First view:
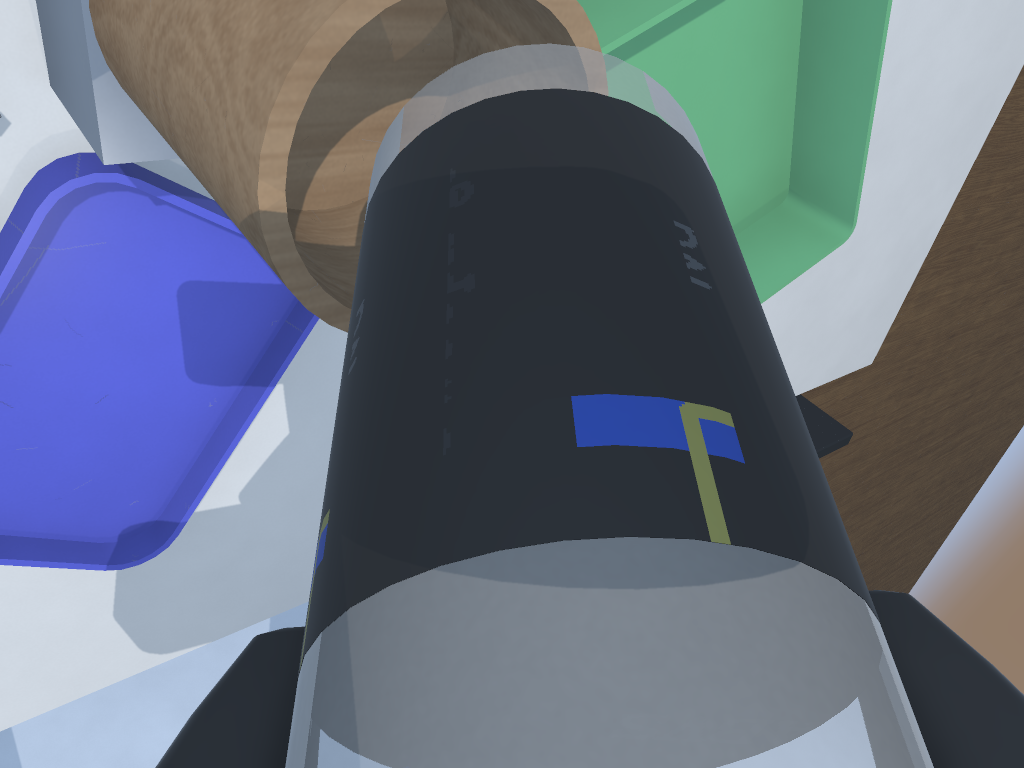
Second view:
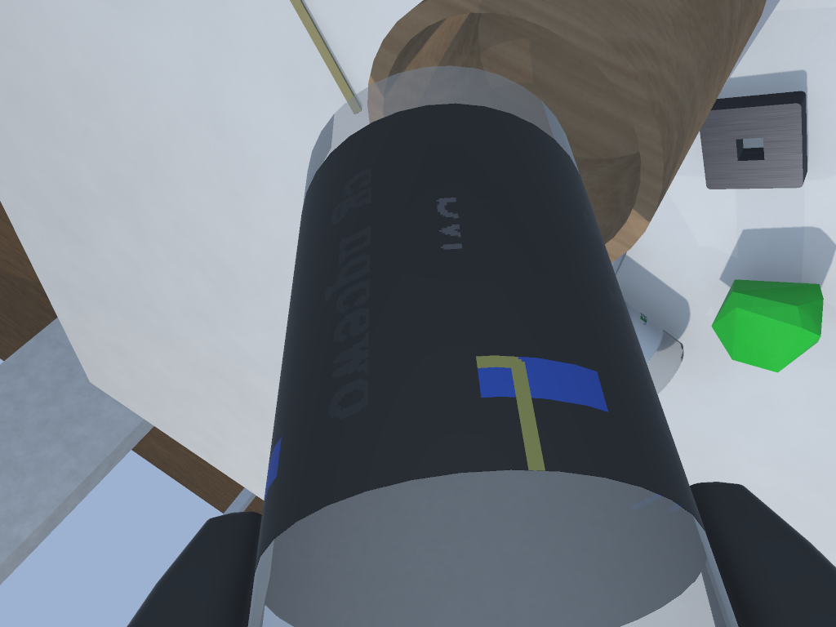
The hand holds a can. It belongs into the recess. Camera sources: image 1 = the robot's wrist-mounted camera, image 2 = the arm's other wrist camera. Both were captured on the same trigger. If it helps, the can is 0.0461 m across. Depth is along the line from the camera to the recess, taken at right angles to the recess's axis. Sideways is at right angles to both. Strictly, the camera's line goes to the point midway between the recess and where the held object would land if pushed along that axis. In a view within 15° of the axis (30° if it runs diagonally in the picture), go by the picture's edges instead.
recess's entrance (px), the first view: (452,170)
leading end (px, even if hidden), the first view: (537,199)
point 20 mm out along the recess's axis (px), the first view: (532,231)
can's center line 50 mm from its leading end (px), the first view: (567,490)
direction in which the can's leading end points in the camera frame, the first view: [-0.04, -0.72, 0.69]
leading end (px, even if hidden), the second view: (439,185)
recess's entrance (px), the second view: (501,154)
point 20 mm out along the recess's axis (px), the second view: (449,216)
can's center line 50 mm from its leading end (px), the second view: (463,421)
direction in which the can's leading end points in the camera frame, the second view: [-0.04, -0.72, 0.69]
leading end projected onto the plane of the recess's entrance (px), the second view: (475,145)
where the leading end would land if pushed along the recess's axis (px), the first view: (483,160)
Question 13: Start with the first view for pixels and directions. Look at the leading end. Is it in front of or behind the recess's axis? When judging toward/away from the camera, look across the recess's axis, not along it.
behind
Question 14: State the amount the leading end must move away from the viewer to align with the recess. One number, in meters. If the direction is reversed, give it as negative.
-0.004
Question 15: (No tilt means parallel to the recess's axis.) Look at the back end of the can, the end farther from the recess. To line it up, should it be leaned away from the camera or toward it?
Away
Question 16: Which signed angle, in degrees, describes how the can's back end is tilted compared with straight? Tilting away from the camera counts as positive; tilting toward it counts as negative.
-22°
